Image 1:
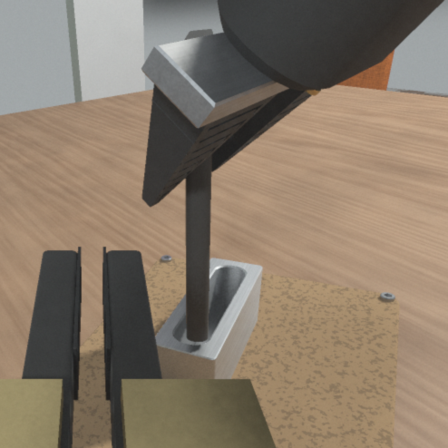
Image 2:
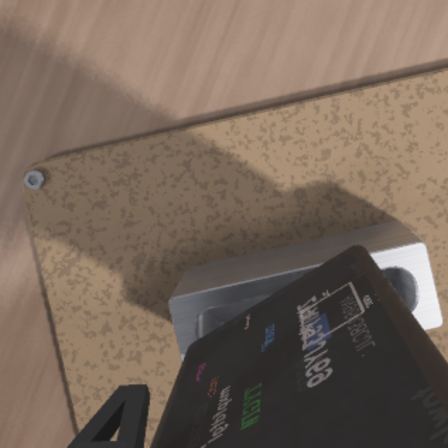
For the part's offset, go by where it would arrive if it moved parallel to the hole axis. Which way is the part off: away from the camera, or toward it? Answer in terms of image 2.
toward

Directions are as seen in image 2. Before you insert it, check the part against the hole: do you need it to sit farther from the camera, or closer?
Farther

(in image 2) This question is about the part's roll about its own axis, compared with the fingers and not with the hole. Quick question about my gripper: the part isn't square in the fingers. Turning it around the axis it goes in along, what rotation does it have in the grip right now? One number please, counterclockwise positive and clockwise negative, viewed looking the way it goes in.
29.3°

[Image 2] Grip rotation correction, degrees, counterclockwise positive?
-29.3°

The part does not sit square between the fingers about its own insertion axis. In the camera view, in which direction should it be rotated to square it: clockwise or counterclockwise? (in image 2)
Clockwise

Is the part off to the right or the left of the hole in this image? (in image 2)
The left

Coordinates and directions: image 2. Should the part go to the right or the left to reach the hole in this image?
The right

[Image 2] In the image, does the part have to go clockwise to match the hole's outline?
Yes.

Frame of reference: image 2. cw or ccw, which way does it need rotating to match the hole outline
cw

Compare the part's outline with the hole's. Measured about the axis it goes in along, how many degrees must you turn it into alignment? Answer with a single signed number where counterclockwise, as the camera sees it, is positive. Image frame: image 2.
-18.1 degrees
